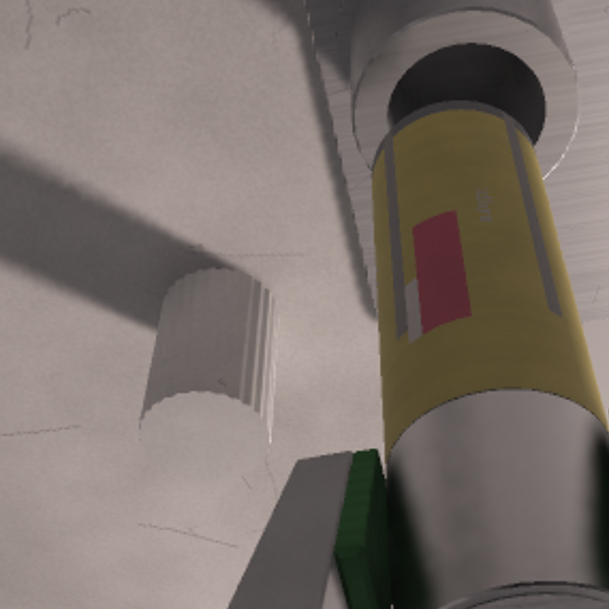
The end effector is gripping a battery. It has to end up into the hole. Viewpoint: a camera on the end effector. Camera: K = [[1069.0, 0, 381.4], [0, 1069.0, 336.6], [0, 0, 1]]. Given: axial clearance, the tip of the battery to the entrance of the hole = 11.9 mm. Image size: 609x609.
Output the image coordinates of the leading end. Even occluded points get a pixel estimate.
[453, 172]
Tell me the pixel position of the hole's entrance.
[466, 117]
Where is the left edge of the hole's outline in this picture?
[388, 131]
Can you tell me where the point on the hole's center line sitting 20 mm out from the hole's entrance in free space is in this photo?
[481, 201]
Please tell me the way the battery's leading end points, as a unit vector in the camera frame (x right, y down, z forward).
[-0.03, -0.66, 0.75]
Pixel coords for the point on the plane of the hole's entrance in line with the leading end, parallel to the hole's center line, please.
[446, 125]
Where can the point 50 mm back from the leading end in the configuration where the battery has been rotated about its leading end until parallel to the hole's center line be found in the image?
[497, 470]
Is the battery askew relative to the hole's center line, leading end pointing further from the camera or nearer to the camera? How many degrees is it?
0°
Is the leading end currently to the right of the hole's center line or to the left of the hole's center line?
Left
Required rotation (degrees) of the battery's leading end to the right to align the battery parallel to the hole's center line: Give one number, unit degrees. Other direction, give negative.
0
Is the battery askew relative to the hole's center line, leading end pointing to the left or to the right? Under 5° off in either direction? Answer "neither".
neither
